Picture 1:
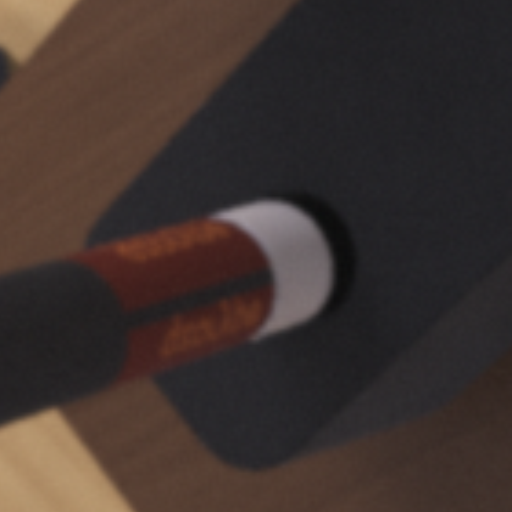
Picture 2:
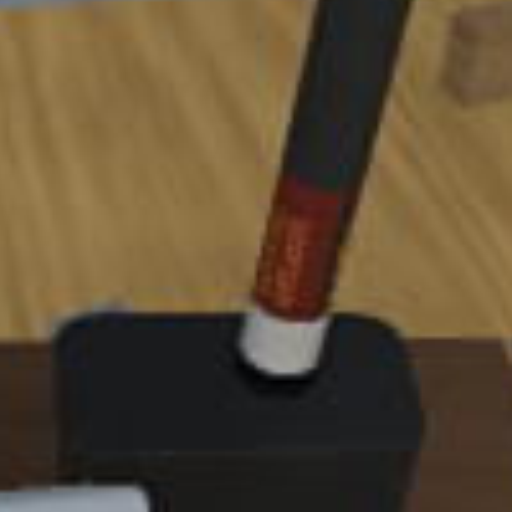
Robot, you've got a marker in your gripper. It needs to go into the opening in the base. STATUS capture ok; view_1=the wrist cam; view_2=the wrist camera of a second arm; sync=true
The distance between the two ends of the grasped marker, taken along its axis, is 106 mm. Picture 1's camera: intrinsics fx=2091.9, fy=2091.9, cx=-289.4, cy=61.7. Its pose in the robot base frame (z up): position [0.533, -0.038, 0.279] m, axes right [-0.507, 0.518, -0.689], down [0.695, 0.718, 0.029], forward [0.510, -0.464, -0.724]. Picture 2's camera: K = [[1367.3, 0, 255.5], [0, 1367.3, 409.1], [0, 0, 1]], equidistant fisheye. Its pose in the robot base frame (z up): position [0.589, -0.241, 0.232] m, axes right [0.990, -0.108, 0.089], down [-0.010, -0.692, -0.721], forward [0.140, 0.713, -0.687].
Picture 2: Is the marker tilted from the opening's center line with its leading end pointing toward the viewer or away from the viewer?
Toward
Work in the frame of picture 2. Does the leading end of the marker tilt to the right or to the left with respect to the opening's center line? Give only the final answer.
Left
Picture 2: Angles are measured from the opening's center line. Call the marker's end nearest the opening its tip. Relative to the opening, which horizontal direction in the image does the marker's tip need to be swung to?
Right
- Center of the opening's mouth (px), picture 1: (293, 257)
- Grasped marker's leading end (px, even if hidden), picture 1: (281, 261)
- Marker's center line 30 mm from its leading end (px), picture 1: (93, 320)
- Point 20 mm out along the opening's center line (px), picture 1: (184, 278)
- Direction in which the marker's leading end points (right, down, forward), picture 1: [0.72, -0.10, 0.68]
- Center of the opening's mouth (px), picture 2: (277, 368)
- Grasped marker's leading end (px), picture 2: (278, 353)
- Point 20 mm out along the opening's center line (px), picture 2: (291, 264)
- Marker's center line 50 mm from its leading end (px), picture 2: (350, 61)
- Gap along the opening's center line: 2.9 mm
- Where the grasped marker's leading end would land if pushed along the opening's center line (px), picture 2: (276, 367)
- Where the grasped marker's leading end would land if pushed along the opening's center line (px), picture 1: (295, 258)
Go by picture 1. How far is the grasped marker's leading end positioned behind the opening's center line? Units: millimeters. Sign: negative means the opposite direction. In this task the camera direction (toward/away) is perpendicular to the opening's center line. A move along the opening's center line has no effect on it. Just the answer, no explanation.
-0.2
